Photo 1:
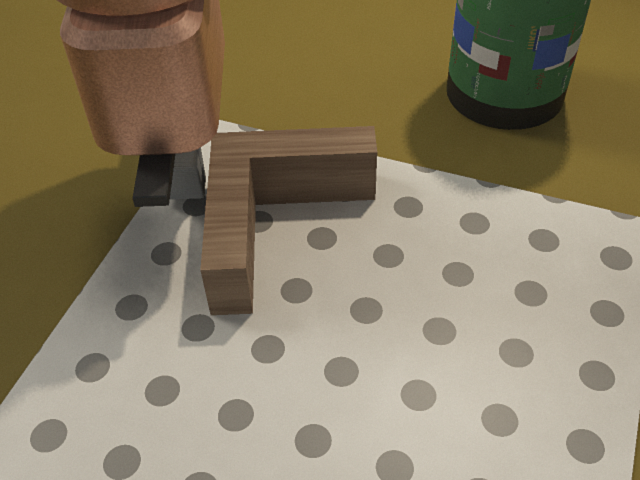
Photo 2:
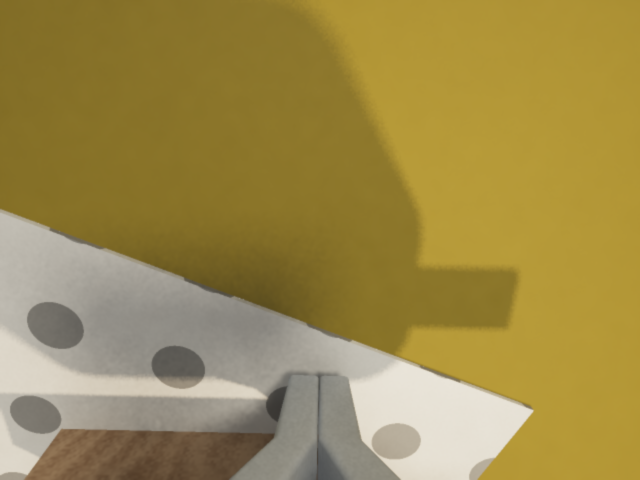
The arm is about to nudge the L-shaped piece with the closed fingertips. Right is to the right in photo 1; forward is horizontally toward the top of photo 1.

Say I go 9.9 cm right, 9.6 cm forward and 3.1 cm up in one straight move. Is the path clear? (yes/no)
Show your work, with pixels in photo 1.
Path of the gripper's tip: (185, 187) to (372, 23)
Height above the table: 0.5 cm to 3.6 cm
After 0.9 cm, a finger hits the L-shaped piece at (211, 146).
Answer: no
